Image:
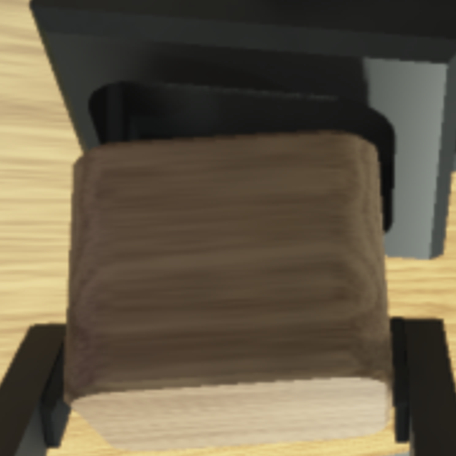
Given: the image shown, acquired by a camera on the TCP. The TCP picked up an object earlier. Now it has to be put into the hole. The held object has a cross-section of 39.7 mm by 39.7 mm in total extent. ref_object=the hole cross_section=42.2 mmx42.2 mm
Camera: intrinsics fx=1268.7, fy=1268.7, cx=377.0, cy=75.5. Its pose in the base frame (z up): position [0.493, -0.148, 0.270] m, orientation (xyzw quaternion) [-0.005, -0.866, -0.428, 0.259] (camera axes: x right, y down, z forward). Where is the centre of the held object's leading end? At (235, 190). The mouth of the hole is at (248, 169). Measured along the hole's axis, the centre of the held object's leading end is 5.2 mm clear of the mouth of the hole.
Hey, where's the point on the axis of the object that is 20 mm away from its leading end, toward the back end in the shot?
(237, 330)
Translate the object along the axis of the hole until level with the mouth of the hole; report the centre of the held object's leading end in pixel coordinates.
(240, 158)
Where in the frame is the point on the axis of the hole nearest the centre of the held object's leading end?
(243, 201)
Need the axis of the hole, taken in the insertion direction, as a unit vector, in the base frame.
[-0.52, -0.13, -0.85]
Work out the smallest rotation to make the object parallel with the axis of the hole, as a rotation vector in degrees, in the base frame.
[4, 10, -4]
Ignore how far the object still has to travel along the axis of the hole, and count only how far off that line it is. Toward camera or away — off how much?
2.8 mm toward the camera.
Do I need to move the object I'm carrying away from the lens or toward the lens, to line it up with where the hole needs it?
I need to move it away from the lens.
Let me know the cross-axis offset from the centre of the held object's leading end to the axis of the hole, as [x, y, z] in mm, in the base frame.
[-1.4, 2.7, 0.4]
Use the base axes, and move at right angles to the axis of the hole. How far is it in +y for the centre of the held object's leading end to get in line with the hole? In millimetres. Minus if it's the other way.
2.7
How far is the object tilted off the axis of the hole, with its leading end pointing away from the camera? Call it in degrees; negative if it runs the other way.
-6
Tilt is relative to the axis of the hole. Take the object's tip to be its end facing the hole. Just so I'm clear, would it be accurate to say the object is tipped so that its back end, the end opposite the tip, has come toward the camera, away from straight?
No
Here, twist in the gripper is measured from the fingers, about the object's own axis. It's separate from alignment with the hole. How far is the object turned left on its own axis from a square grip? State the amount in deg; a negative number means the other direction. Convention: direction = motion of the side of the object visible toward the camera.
0
